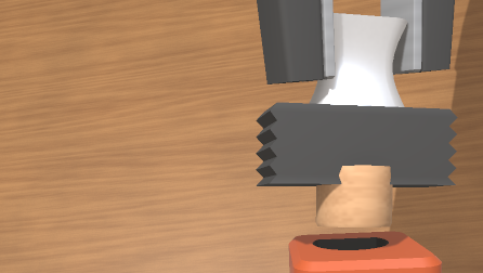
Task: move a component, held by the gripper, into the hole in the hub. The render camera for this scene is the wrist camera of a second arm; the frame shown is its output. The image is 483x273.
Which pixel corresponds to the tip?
[353, 226]
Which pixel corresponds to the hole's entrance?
[350, 242]
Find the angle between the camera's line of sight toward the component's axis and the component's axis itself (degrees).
88°
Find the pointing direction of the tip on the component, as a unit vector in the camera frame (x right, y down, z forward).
[0.00, 1.00, 0.07]
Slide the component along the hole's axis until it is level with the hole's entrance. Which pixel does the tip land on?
[353, 246]
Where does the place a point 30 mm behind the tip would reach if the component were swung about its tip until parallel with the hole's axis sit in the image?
[351, 48]
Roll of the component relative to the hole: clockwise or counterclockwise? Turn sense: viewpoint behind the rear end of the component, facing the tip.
counterclockwise
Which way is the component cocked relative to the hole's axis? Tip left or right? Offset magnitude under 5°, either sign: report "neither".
neither
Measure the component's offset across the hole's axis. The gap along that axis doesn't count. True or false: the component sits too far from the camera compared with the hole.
False
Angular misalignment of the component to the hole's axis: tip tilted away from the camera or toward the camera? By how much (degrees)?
toward, 8°
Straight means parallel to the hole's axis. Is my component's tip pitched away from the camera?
No.
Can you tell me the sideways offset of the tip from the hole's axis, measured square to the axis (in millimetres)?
4.1 mm
